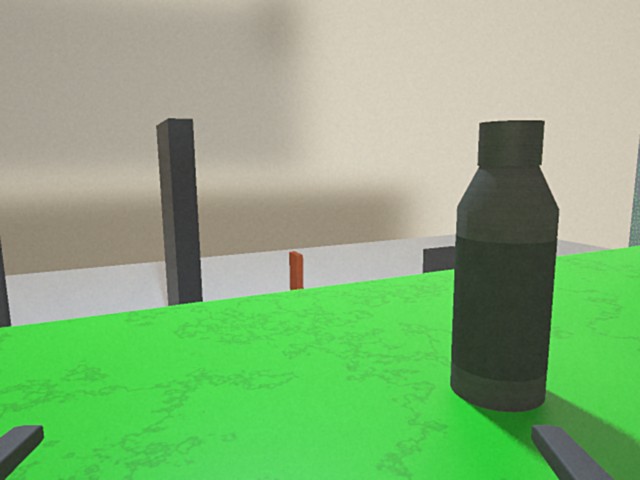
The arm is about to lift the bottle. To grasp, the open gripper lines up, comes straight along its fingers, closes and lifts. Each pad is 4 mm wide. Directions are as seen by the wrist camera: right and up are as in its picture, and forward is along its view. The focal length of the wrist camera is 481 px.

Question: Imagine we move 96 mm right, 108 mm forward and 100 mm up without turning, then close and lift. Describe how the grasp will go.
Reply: The fingers miss it, and close on air.
